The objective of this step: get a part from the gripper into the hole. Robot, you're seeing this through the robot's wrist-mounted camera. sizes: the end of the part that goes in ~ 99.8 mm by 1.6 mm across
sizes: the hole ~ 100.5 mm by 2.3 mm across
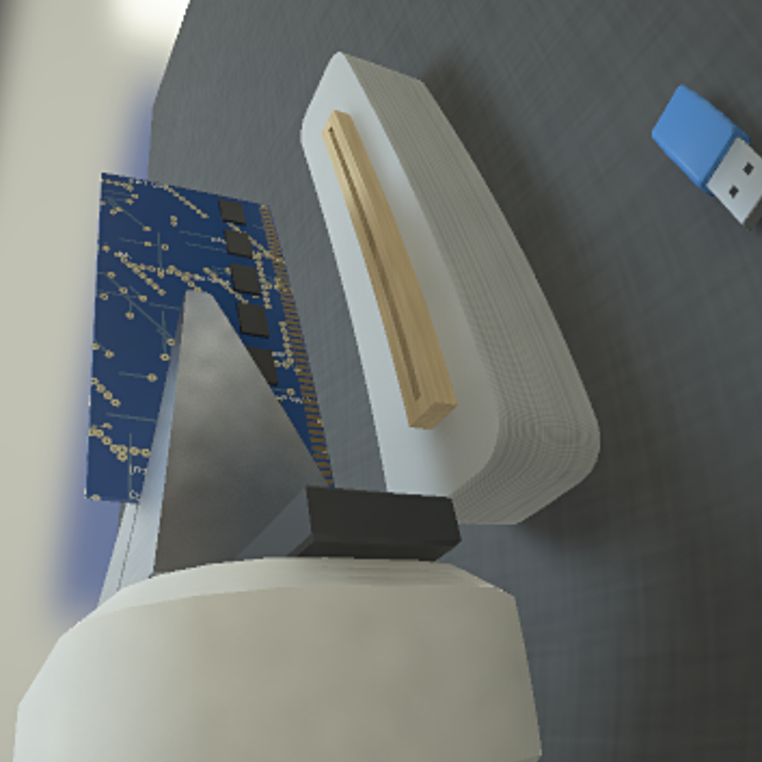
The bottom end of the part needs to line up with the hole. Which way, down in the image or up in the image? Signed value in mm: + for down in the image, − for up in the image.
-27.6
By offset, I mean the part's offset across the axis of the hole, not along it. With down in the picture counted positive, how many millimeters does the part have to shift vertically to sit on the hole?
-27.6 mm
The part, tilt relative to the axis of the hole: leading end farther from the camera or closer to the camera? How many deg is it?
Farther, 1°
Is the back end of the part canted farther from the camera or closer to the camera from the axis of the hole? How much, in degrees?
Closer, 1°
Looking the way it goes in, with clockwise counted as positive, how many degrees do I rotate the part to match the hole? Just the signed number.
+3
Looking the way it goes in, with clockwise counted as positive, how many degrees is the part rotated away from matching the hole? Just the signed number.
-3
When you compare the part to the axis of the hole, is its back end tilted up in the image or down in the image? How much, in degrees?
Down, 1°
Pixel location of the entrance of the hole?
[369, 234]
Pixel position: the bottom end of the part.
[300, 331]
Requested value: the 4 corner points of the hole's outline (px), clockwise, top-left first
[332, 128], [419, 388], [413, 394], [329, 134]
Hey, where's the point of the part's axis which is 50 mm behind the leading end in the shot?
[100, 298]
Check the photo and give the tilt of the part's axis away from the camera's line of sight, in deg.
65°
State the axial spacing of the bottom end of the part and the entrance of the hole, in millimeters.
15.3 mm
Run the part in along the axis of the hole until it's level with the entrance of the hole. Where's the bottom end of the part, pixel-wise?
[353, 342]
